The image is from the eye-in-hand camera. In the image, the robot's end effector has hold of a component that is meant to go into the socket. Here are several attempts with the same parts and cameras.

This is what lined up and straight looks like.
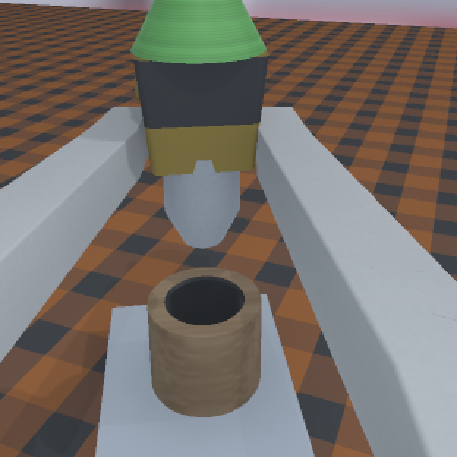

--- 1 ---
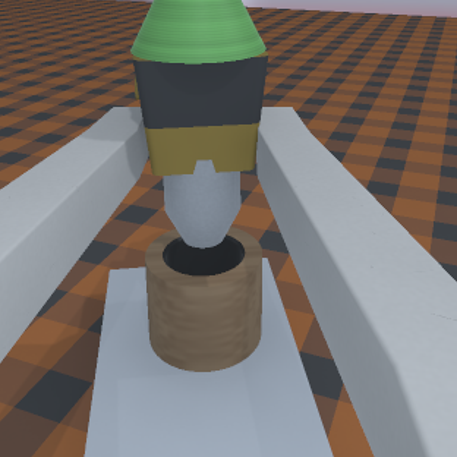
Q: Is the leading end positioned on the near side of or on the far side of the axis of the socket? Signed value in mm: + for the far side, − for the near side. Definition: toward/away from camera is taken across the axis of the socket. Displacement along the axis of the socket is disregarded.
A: +0.2
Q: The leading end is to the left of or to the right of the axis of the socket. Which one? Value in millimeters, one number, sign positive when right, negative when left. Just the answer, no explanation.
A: 0.0
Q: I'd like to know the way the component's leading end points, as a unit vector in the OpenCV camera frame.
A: [0.00, 0.96, 0.29]

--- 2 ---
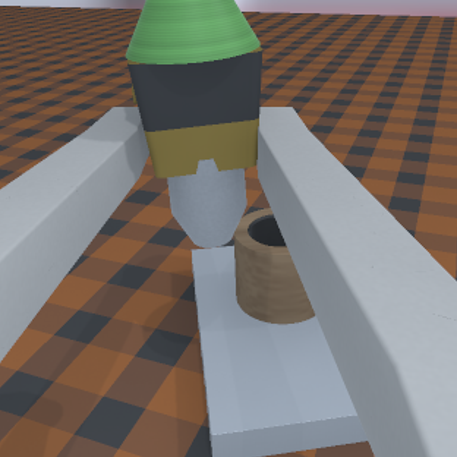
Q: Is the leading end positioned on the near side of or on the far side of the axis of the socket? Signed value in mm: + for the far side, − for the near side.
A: -29.6
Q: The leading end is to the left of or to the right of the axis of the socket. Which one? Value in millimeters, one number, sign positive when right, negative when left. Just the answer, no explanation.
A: -17.4
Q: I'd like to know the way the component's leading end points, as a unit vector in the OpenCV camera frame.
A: [0.07, 0.95, 0.29]

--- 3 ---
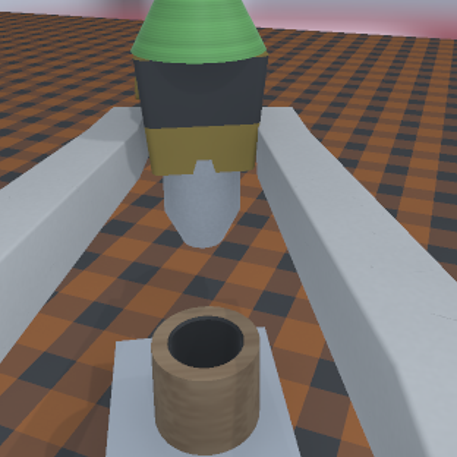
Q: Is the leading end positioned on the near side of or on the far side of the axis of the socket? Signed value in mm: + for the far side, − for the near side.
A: -2.2
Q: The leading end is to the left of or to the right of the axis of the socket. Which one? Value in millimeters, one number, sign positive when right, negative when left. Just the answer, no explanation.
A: -0.1
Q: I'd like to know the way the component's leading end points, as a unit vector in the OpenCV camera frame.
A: [0.00, 0.96, 0.29]

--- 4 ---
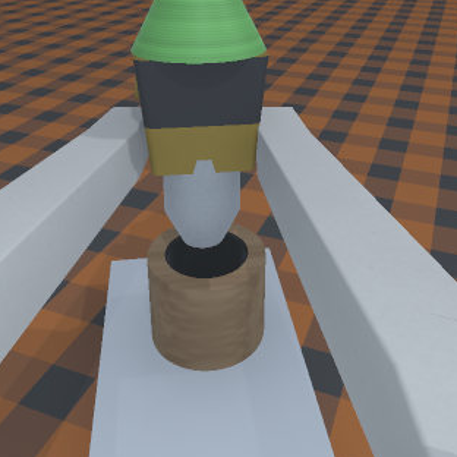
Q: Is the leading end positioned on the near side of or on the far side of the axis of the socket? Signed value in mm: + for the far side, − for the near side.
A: +1.6
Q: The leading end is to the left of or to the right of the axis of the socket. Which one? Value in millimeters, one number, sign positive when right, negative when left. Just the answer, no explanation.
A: -0.7
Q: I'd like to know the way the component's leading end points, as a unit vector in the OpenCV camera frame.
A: [0.00, 0.96, 0.29]

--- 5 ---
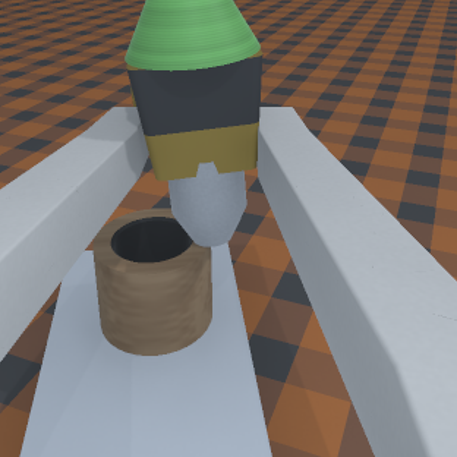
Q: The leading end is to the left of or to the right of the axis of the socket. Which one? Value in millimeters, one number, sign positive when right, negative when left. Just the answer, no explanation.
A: +13.7
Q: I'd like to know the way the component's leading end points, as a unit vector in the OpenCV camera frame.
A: [0.07, 0.94, 0.33]

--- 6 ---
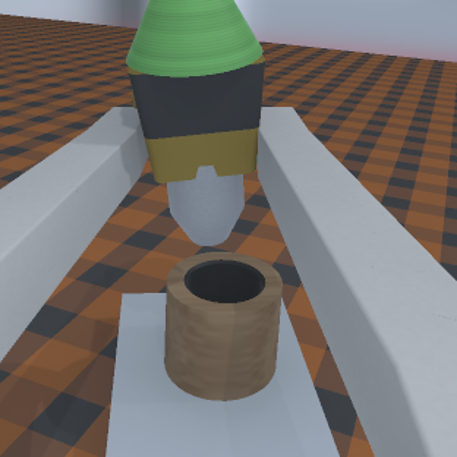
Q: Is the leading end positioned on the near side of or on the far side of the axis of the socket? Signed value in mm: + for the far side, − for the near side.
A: +2.6
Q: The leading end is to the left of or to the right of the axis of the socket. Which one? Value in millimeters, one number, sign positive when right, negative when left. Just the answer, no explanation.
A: -4.1
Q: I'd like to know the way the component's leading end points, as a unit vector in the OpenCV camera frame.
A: [0.05, 0.92, 0.38]

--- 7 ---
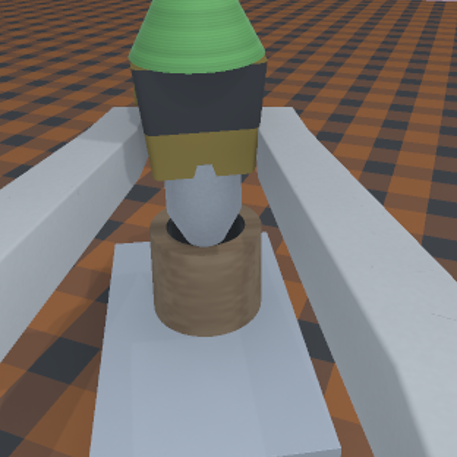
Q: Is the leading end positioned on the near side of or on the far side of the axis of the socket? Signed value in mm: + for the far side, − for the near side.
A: -5.4
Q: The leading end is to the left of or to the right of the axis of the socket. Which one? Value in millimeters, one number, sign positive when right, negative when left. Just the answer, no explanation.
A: -0.1
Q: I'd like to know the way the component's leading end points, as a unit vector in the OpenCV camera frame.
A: [0.02, 0.93, 0.36]
